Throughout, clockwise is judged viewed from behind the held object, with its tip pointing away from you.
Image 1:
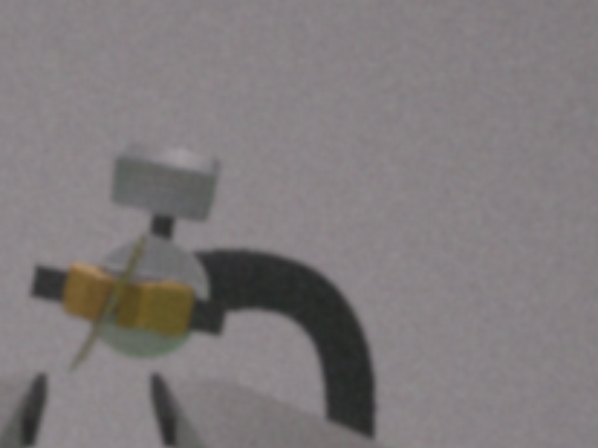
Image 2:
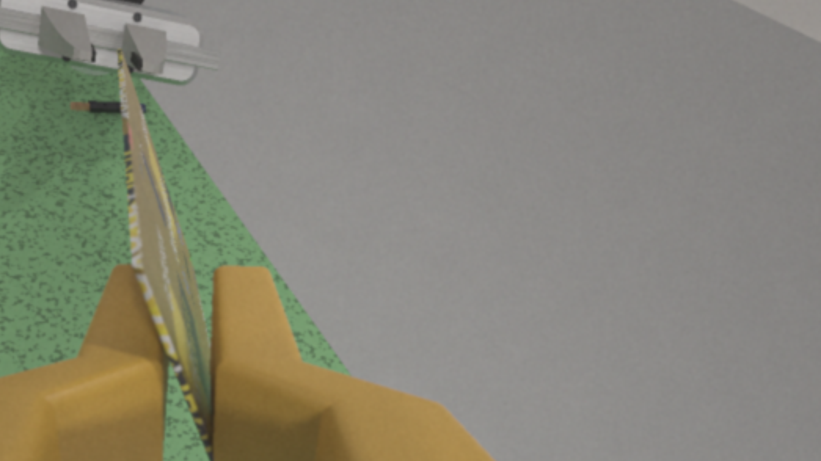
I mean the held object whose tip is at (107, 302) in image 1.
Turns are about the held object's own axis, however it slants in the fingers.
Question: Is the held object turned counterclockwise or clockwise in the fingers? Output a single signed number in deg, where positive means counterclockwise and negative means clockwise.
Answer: 17
